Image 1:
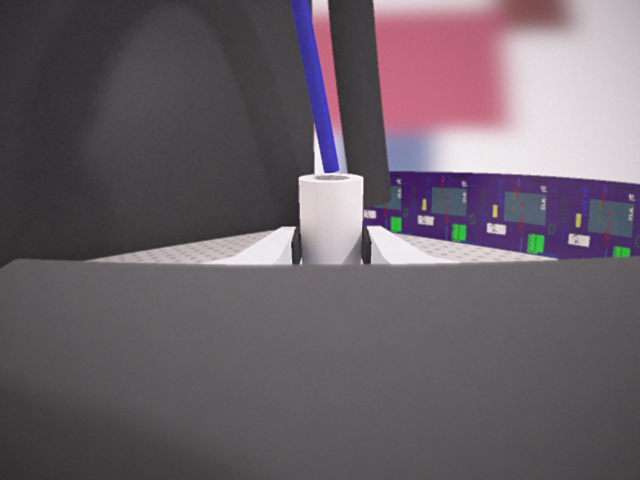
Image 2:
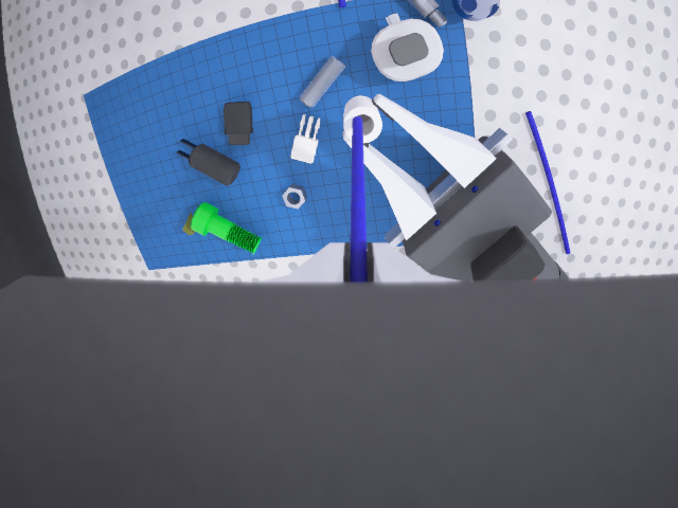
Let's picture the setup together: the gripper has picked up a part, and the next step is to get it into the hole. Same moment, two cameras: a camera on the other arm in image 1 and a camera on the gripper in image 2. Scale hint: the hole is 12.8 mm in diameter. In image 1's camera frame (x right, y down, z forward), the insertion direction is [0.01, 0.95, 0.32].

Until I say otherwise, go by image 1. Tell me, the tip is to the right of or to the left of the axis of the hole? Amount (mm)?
right, 0.2 mm
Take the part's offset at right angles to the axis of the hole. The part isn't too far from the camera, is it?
Yes, it is.
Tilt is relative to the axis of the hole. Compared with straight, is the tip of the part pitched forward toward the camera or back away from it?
The tip is pitched back away from the camera.
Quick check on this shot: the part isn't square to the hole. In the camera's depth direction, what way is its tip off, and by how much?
Away from the camera, 7°
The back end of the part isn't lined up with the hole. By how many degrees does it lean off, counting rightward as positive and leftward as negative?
-10°
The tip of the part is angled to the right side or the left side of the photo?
It is angled to the right side.
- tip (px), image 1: x=331, y=171
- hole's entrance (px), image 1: x=331, y=177
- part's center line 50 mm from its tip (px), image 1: x=305, y=29
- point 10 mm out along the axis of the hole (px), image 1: x=330, y=148
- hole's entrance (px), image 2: x=362, y=125
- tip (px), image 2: x=357, y=120
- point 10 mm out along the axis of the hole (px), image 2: x=363, y=129
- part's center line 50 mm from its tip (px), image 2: x=357, y=170
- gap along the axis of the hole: 1.7 mm
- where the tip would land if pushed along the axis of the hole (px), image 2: x=357, y=119
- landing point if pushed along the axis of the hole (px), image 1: x=331, y=175
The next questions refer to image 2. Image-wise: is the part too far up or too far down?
Too far up
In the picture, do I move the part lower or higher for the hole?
Move it lower in the picture.
